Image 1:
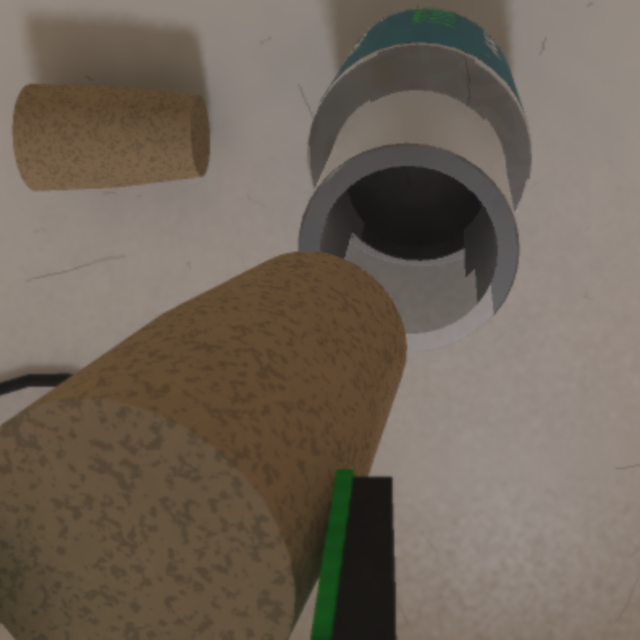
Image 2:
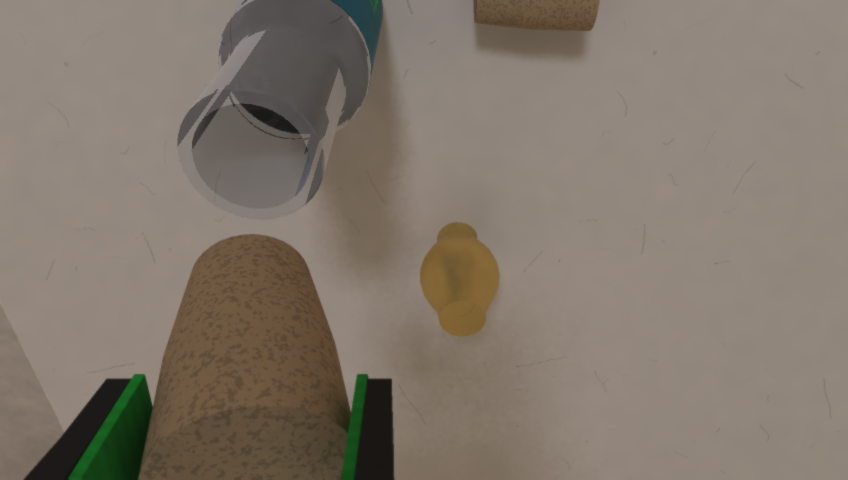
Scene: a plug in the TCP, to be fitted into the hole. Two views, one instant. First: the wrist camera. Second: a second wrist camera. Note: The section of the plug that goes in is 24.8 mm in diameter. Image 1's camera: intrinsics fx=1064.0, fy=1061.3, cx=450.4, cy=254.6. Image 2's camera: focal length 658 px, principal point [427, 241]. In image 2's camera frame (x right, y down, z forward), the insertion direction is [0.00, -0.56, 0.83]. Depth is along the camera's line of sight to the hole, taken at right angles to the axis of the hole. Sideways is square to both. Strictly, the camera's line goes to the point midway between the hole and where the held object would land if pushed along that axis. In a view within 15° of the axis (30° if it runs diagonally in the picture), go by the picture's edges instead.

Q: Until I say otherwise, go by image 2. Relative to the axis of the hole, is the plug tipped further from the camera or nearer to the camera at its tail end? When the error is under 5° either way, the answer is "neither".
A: nearer
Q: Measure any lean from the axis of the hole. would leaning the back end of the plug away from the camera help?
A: yes
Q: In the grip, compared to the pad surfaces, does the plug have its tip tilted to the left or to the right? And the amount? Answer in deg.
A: 13.1° left
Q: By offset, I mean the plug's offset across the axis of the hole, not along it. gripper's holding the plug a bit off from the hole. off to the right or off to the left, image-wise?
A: to the right
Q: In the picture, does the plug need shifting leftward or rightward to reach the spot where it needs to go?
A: It needs shifting leftward.
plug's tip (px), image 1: [317, 339]
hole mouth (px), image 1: [408, 252]
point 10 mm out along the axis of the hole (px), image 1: [406, 276]
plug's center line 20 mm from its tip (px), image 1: [241, 426]
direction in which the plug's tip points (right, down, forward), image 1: [0.23, -0.32, 0.92]
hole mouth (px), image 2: [251, 158]
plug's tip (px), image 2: [251, 283]
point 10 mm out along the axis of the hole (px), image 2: [240, 180]
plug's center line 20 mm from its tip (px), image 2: [252, 363]
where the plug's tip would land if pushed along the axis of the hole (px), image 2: [291, 173]
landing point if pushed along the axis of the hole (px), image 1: [350, 228]
